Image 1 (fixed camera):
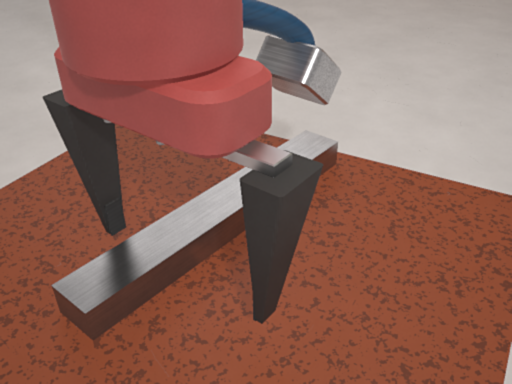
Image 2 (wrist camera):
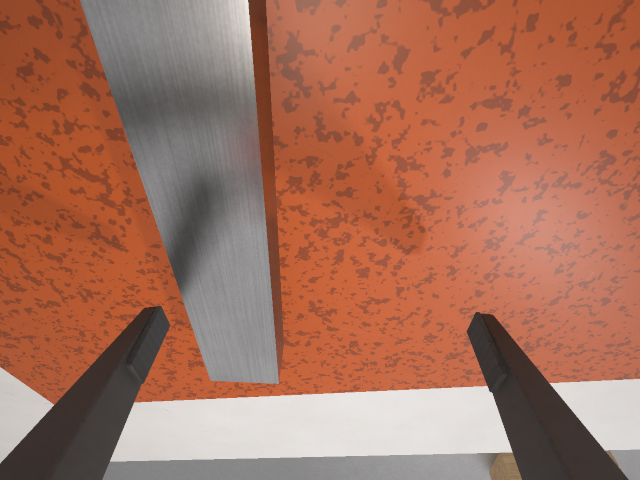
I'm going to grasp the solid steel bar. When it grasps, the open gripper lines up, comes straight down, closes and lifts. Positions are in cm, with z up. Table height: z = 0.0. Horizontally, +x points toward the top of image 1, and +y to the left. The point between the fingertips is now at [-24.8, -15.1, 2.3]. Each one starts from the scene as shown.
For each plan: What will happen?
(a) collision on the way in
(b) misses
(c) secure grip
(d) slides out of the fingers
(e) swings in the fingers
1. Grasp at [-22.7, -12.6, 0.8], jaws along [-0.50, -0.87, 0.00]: e
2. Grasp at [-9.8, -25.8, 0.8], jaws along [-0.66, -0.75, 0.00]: e
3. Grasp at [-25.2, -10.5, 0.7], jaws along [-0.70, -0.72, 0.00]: e
